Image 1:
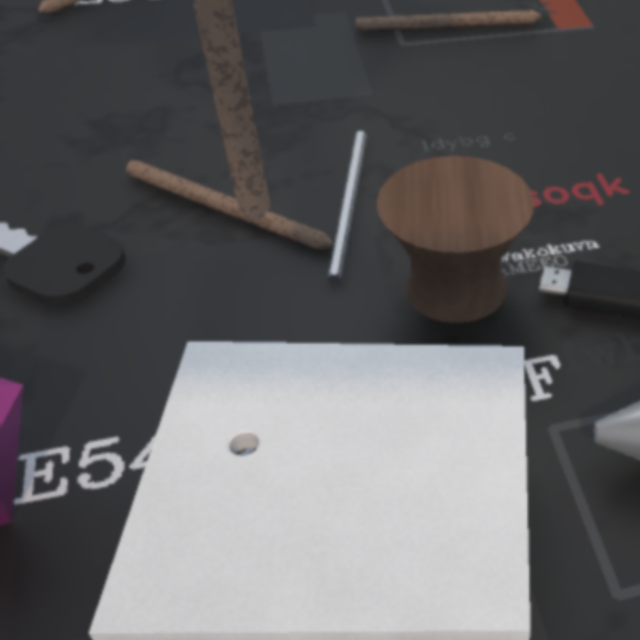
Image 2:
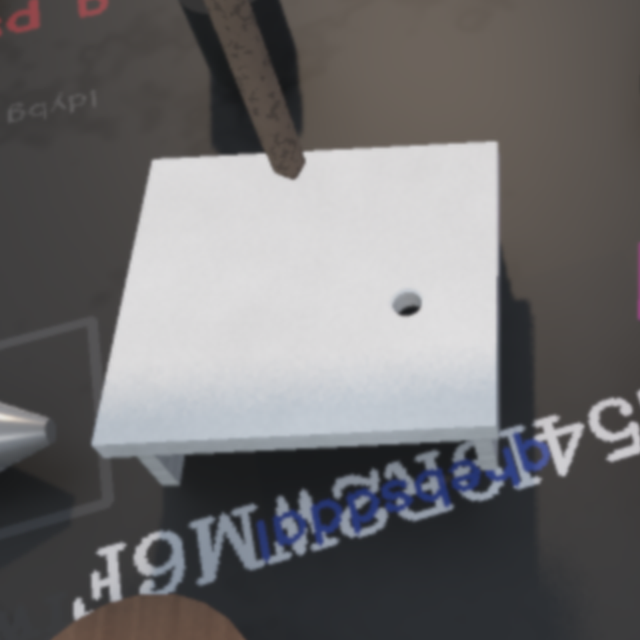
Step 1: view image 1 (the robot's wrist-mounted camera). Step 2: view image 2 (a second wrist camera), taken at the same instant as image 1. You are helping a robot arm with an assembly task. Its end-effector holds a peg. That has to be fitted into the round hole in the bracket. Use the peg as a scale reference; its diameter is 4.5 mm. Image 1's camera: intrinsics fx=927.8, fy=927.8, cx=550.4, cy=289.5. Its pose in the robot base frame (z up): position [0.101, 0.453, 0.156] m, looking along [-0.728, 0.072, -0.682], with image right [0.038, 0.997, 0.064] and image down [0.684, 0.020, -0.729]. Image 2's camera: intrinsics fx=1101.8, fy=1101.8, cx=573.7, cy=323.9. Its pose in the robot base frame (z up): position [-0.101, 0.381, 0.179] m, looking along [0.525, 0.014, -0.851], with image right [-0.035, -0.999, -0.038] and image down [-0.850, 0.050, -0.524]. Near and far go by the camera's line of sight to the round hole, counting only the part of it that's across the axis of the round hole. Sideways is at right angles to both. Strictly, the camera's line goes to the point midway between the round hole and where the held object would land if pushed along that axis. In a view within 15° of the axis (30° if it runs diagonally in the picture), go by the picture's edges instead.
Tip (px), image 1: (257, 220)
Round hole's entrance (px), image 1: (243, 442)
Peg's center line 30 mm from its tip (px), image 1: (219, 38)
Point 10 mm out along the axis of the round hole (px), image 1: (234, 405)
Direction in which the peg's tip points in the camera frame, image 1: [-0.07, 0.70, 0.71]
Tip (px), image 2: (293, 177)
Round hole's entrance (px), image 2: (406, 302)
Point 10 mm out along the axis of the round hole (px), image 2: (396, 269)
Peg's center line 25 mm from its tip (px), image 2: (237, 28)
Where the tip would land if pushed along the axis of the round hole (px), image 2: (360, 344)
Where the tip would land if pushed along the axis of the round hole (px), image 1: (293, 408)

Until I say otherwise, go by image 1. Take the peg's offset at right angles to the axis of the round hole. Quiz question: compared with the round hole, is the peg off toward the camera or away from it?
Away from it

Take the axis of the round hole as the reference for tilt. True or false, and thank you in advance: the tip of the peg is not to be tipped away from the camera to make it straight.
True
